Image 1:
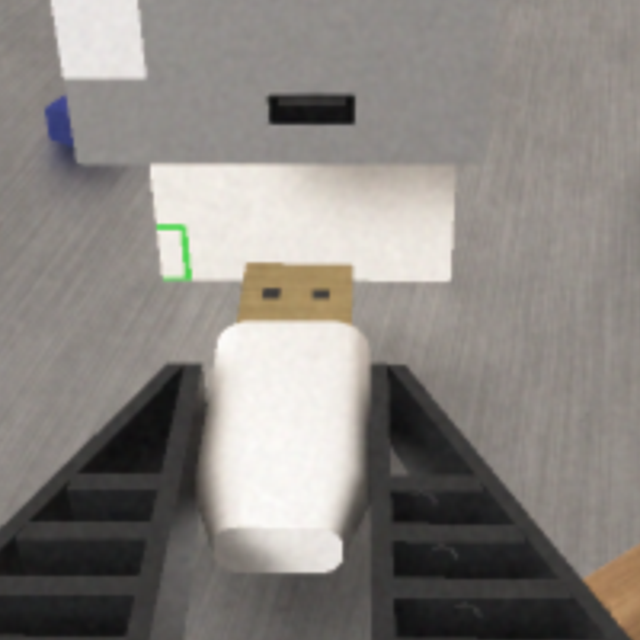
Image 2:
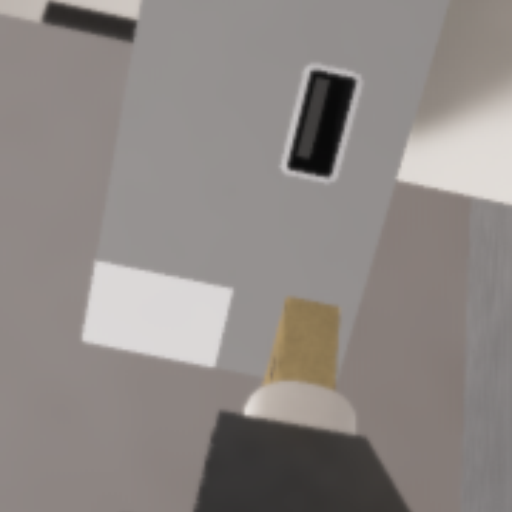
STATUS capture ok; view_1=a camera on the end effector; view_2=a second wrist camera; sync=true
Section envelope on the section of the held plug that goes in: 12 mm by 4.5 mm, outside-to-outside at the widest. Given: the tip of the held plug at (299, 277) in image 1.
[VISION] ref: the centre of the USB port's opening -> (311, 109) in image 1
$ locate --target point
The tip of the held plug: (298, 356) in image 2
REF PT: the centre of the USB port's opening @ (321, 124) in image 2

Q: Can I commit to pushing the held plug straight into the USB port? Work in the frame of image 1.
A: Yes. It's lined up and straight, so slide it straight in.
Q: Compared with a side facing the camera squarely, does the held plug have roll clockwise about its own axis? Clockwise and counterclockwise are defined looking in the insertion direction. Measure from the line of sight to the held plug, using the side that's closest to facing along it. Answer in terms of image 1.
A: no
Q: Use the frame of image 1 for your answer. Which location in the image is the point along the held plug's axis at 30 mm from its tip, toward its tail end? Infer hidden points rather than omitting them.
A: (282, 485)
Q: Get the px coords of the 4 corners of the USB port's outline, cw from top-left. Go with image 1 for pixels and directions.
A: (267, 94), (355, 94), (355, 124), (269, 124)
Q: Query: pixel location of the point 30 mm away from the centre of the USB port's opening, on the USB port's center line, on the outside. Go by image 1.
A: (301, 234)
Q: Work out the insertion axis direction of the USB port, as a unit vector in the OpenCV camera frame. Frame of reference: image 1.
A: [0.01, -0.53, 0.85]
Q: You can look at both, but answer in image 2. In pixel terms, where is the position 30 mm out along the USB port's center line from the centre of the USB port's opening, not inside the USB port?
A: (304, 297)
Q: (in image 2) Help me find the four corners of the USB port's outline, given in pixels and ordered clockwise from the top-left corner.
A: (311, 67), (357, 78), (330, 178), (285, 168)
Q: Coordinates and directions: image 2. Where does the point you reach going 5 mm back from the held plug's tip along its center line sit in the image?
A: (294, 395)
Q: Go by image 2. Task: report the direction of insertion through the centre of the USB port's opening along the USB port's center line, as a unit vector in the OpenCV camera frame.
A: [0.03, -0.55, 0.84]
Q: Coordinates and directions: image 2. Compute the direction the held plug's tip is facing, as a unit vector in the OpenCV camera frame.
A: [0.03, -0.55, 0.84]
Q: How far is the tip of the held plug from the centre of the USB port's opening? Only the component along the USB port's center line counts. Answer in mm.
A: 38.4 mm
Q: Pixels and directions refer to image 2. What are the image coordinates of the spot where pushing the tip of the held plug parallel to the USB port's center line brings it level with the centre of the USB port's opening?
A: (320, 123)
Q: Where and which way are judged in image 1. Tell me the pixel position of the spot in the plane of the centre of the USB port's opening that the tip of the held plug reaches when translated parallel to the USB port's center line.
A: (313, 109)
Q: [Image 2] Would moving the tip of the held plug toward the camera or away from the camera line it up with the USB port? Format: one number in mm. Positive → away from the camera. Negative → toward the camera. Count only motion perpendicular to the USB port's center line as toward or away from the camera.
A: 0.2
